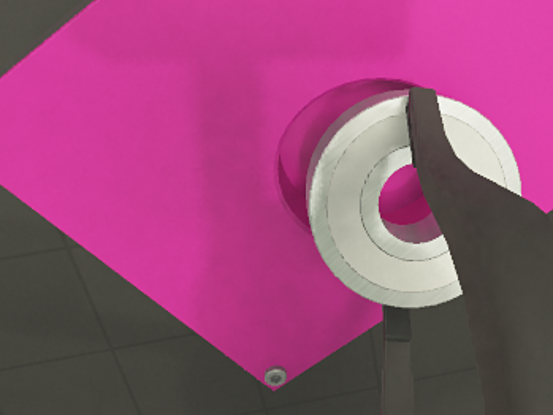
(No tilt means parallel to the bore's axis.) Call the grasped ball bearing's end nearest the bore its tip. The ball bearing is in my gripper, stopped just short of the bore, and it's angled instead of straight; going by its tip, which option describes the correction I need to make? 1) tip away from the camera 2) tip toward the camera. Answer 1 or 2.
2
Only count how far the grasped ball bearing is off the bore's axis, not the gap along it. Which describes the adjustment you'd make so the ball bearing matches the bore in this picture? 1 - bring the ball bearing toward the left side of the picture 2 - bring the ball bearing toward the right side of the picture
1
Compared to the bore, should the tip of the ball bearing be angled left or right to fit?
Right.
